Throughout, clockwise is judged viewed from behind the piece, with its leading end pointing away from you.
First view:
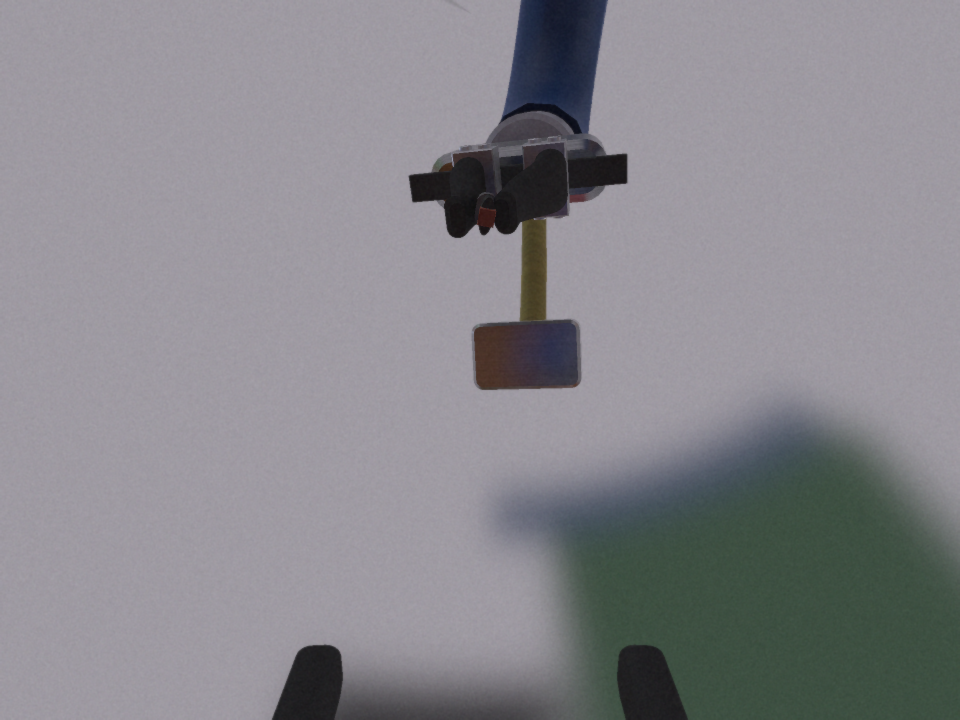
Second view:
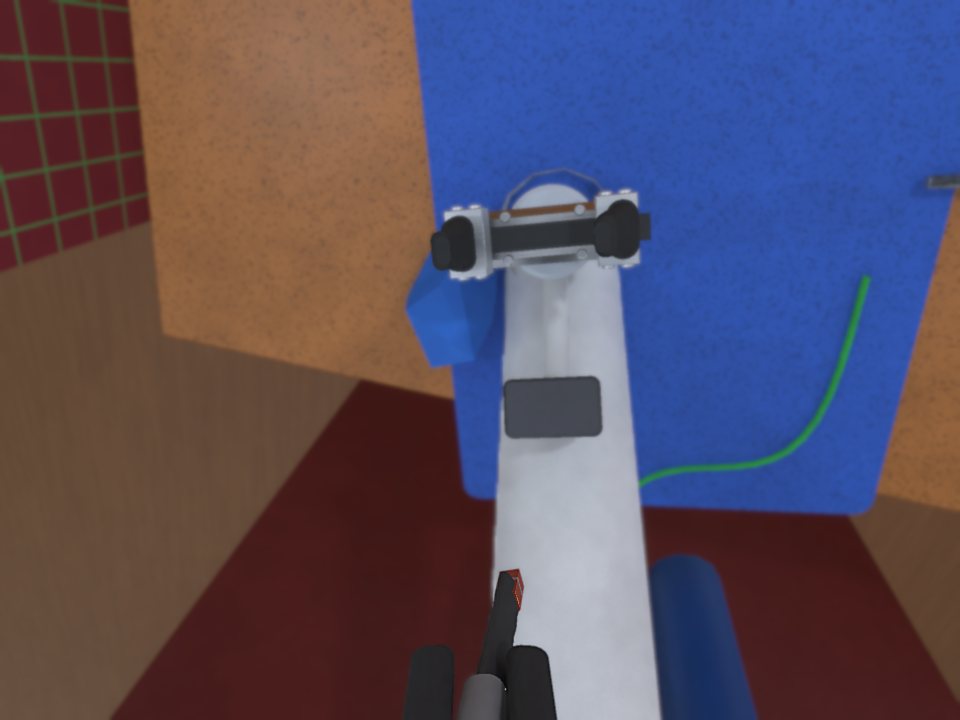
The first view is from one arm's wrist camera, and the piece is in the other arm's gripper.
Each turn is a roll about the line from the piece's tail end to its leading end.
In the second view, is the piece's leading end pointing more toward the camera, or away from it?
Away

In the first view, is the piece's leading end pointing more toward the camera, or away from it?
Toward

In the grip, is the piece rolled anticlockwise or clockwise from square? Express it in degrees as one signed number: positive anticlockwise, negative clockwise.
15
